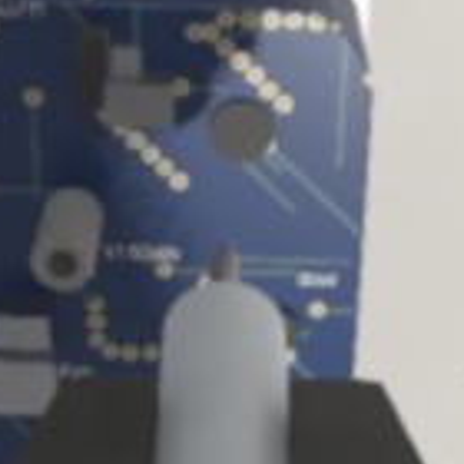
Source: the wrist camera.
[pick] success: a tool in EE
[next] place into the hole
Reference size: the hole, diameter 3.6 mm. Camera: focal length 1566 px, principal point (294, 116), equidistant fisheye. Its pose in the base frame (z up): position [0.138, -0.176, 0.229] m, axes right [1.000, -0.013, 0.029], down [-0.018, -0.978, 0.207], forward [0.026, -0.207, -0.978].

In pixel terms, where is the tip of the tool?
(226, 241)

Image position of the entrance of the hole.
(62, 264)

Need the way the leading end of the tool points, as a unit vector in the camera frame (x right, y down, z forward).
[-0.03, -0.39, 0.92]

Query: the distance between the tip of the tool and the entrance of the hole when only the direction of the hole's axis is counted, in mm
11.7 mm

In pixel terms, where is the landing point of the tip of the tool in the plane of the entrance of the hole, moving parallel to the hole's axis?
(228, 189)

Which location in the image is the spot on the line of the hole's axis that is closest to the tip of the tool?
(49, 319)

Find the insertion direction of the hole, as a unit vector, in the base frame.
[0.01, 0.19, -0.98]

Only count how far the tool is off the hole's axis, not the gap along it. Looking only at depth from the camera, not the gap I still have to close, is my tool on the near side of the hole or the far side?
It's on the near side.

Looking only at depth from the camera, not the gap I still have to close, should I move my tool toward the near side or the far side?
Toward the far side.

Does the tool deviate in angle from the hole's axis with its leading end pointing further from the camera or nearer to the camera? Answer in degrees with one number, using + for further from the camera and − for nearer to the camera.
0

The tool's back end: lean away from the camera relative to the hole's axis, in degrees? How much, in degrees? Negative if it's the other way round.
0

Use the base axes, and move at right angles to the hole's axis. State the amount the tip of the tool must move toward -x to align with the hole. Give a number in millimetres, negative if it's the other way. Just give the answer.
18.2

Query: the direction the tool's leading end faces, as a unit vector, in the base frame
[0.00, 0.19, -0.98]

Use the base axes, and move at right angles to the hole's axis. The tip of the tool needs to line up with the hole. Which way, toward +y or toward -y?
-y

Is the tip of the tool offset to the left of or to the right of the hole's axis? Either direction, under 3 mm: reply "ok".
Right

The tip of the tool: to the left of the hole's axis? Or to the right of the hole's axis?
Right

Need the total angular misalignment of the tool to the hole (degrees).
0 degrees

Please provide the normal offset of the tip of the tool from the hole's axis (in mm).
20.2 mm
